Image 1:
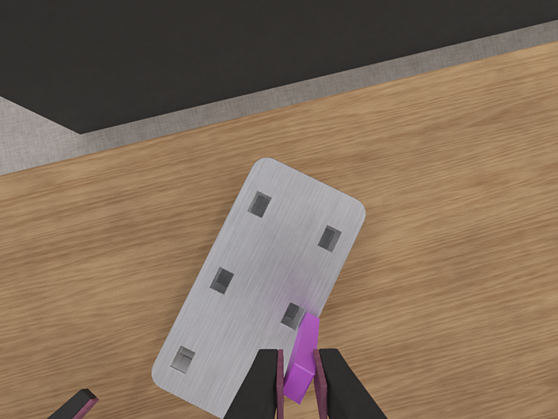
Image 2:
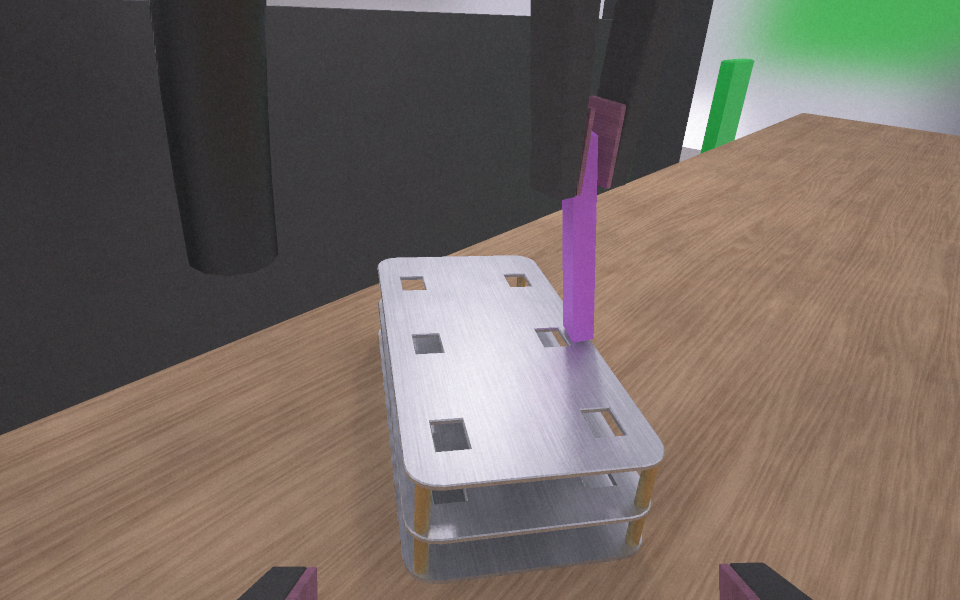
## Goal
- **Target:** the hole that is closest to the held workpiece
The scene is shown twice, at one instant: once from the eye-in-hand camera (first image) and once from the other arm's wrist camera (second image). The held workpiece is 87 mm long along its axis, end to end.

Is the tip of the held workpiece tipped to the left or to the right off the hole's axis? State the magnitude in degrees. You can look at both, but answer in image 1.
Right, 8°
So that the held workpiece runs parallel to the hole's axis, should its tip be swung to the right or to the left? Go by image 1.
Left
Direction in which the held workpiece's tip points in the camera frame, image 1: [0.15, 0.09, 0.99]
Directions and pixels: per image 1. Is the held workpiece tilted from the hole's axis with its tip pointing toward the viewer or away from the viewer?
Away
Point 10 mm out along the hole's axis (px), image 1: (293, 320)
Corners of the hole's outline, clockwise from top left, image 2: (534, 328), (558, 327), (569, 345), (544, 346)
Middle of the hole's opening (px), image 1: (292, 316)
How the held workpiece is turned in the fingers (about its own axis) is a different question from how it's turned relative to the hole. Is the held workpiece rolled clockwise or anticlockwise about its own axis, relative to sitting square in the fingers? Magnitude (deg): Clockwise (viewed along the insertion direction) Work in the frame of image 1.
Clockwise, 28°
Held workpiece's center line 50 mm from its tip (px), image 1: (303, 350)
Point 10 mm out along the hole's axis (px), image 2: (554, 316)
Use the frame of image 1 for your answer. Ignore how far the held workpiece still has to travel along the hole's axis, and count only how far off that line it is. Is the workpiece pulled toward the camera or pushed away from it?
pushed
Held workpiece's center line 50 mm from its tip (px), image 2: (578, 227)
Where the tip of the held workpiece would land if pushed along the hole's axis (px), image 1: (308, 323)
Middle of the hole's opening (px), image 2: (551, 337)
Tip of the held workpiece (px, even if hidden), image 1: (309, 324)
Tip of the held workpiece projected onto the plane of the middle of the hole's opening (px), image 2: (577, 335)
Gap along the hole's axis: 1 mm
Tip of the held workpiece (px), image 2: (578, 333)
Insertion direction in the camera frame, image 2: [-0.06, 0.89, 0.45]
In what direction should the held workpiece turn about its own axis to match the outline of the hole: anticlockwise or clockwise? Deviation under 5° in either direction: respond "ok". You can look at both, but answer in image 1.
ok
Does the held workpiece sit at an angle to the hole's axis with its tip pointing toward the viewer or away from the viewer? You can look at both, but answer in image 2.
Away
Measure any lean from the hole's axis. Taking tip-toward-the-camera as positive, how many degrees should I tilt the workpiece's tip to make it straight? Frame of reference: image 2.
6 degrees
